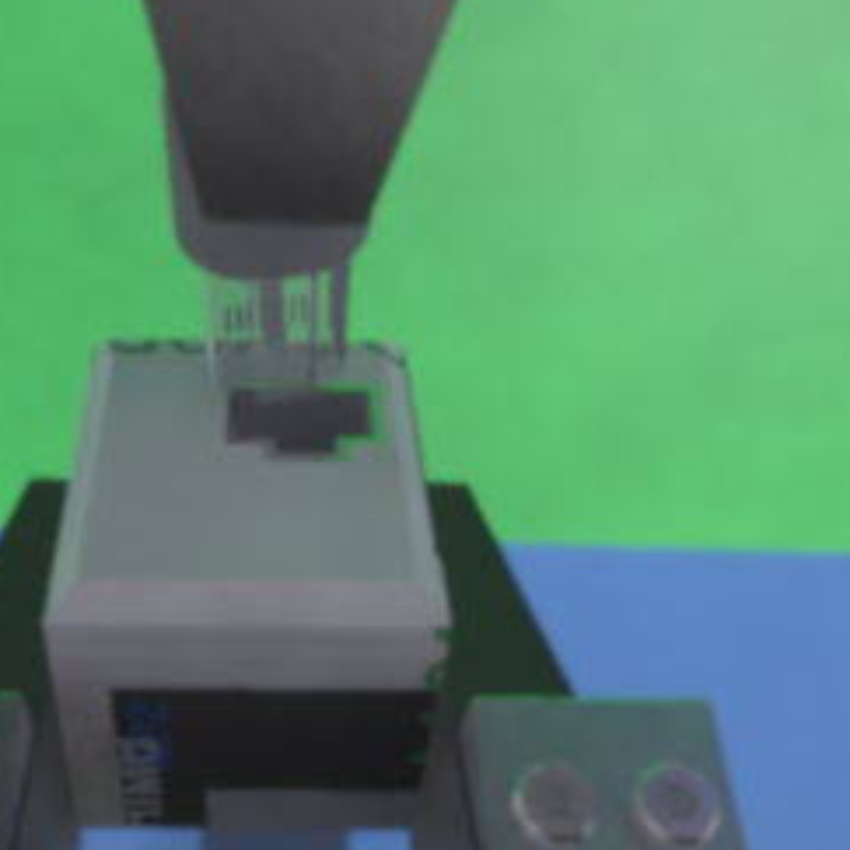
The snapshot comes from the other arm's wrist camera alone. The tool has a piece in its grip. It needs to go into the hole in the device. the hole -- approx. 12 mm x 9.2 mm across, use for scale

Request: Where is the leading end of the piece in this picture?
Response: (273, 357)

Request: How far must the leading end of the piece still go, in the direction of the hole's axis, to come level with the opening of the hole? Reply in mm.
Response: 2.5 mm

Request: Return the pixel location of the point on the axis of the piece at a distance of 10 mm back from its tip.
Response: (272, 274)

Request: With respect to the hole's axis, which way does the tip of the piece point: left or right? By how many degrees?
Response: Right, 1°

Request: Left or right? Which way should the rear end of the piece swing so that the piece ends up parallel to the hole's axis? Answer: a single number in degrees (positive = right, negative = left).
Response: 1

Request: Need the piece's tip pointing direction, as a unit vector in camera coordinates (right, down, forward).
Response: [0.02, 0.59, 0.81]

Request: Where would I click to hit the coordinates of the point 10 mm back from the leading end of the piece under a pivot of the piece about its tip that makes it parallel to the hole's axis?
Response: (276, 260)

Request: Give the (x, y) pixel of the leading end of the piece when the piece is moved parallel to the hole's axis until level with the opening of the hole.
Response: (273, 380)

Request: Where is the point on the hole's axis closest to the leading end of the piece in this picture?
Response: (306, 390)

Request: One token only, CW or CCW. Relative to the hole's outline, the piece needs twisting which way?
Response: CW

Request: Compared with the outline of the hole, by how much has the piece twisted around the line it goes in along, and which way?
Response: Anticlockwise, 11°.

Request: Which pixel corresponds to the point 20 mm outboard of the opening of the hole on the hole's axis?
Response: (315, 207)

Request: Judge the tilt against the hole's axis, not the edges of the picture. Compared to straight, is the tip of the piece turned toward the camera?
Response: No

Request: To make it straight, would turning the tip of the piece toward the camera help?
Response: Yes

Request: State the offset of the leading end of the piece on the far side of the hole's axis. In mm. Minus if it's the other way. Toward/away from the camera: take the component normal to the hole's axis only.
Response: 4.8

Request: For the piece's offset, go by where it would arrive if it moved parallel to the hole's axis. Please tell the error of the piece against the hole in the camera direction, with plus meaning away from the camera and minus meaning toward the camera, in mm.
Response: +4.8 mm

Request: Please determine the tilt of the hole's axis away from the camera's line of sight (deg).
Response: 52°

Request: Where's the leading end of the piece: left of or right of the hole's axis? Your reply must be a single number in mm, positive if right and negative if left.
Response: -3.0

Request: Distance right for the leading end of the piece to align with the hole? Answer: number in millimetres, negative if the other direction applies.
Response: 3.0

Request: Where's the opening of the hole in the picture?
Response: (304, 413)
